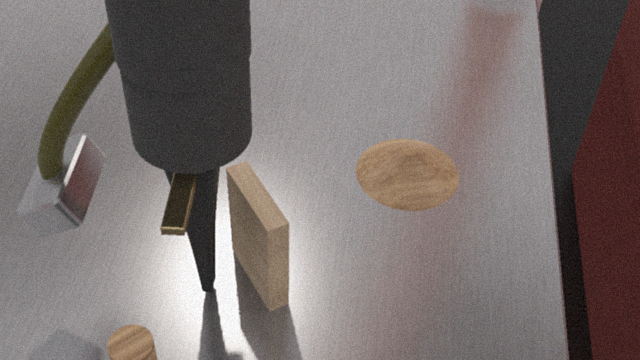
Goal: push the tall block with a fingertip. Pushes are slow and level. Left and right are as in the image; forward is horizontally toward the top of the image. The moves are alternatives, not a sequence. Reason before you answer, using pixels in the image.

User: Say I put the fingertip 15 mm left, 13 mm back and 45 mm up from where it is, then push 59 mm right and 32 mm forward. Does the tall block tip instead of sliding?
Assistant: Center of mass: (258, 237)
Path: (177, 255) to (277, 218)
The push is 51 mm up, and the edge of the base is 7 mm past the center of mass.
Tipping takes table friction over about 0.1, and most tables have more.
Answer: Yes.

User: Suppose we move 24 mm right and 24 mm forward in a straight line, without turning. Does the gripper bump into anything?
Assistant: Path of the gripper's tip: (209, 284) to (247, 256)
Height above the table: 5 mm to 5 mm
After 15 mm, a finger hits the tall block at (234, 180).
Answer: Yes.

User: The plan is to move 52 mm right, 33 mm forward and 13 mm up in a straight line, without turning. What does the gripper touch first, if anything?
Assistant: Path of the gripper's tip: (209, 284) to (289, 234)
Height above the table: 5 mm to 19 mm
After 15 mm, a finger hits the tall block at (237, 183).
Answer: The tall block
